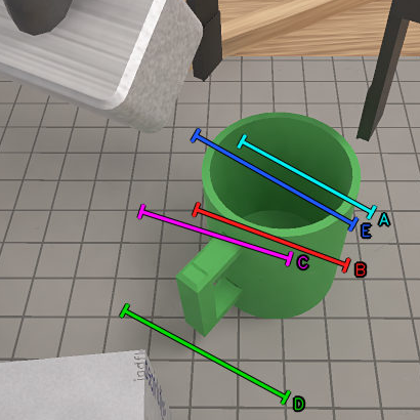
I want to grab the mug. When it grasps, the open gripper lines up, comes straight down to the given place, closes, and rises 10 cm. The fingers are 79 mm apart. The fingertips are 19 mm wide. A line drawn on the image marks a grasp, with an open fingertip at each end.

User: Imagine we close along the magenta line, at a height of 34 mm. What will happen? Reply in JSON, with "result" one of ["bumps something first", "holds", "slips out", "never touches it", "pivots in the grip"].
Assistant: {"result": "holds"}
